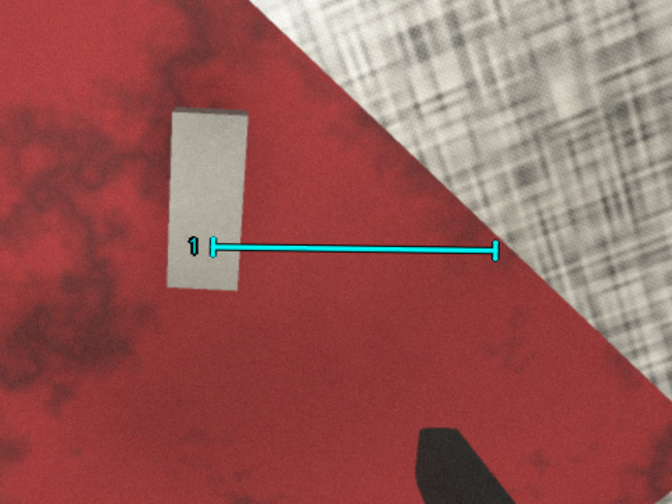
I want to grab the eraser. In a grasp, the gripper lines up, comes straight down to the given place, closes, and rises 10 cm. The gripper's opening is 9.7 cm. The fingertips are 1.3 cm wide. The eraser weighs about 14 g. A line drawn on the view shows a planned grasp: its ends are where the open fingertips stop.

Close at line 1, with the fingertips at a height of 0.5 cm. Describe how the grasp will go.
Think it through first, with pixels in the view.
Open fingertips: [213, 246] and [495, 250]
Way in: a finger hits the eraser at [211, 238].
Answer: A finger hits the eraser on the way in.
